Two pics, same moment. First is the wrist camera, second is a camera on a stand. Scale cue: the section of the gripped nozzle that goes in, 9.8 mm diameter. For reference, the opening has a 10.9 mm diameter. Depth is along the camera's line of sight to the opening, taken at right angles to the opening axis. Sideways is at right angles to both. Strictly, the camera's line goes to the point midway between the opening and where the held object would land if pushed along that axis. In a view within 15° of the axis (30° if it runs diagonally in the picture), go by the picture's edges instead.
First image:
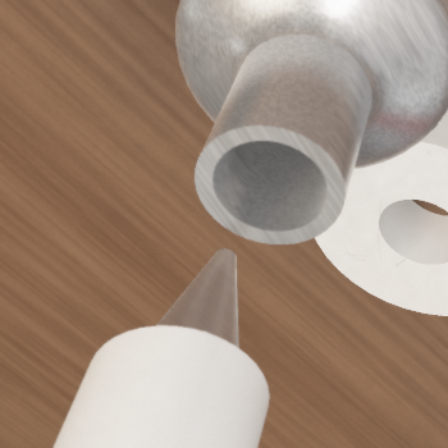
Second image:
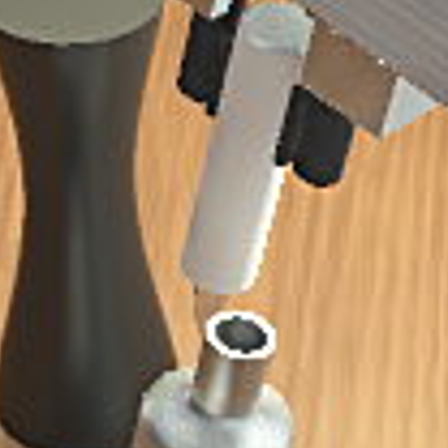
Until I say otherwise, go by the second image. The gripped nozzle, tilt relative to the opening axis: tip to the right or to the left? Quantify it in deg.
0°
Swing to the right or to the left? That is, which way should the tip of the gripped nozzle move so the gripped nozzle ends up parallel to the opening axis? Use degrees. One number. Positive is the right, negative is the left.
0
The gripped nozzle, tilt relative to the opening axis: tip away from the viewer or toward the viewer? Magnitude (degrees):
Away, 1°
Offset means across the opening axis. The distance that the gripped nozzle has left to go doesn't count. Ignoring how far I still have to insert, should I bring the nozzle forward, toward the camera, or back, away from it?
I should bring it back.
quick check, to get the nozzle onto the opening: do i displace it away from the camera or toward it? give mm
away from the camera, 3.2 mm
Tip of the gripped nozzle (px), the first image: (225, 256)
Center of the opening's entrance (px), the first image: (270, 187)
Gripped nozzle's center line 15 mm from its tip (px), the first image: (185, 372)
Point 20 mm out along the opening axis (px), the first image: (215, 337)
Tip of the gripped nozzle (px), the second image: (202, 328)
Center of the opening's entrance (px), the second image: (241, 334)
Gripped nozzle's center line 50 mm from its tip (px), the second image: (250, 142)
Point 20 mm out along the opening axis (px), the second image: (260, 261)
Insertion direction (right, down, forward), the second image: [-0.18, 0.68, 0.71]
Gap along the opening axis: 2.0 mm
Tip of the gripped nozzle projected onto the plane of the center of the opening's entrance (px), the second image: (200, 335)
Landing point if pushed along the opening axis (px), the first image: (230, 243)
